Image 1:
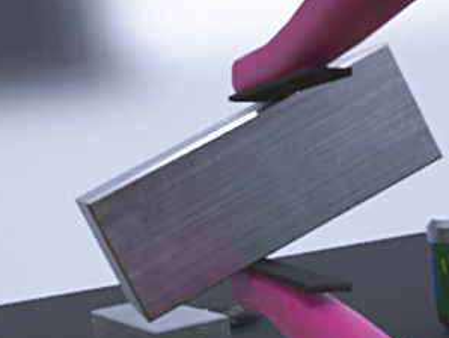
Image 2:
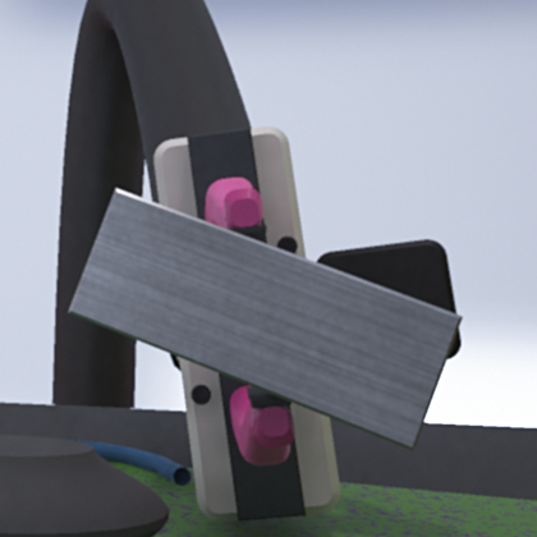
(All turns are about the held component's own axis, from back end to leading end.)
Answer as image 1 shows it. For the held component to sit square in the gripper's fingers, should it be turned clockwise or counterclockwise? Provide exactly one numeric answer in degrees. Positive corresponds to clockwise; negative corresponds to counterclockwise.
28.0

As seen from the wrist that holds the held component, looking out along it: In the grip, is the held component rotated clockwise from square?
No

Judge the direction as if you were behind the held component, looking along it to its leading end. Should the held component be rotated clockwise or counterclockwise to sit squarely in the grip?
Clockwise

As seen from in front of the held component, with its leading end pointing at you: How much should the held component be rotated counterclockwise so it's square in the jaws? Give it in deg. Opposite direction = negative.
28.0
